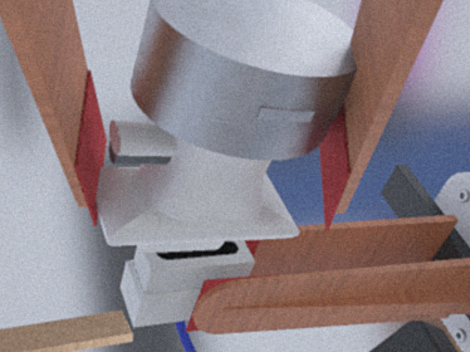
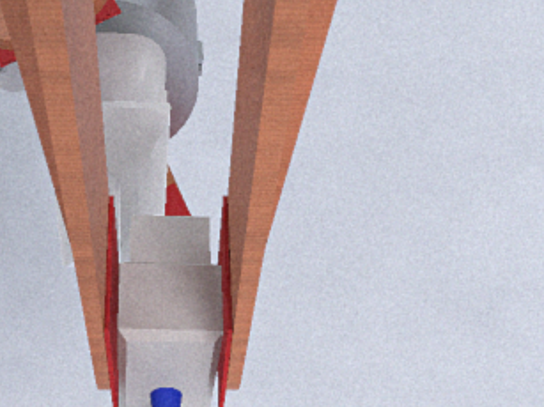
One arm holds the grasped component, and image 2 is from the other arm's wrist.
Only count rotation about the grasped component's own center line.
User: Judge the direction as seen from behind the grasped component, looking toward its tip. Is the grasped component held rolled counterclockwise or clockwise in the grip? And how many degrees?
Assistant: 21° counterclockwise
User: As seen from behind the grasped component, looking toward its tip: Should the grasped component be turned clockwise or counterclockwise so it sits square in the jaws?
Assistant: Clockwise
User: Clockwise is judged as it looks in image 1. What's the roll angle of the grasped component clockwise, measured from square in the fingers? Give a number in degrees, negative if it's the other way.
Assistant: -21
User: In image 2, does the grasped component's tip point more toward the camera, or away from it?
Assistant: Toward
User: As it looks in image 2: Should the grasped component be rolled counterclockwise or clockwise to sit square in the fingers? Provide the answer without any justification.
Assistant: Counterclockwise
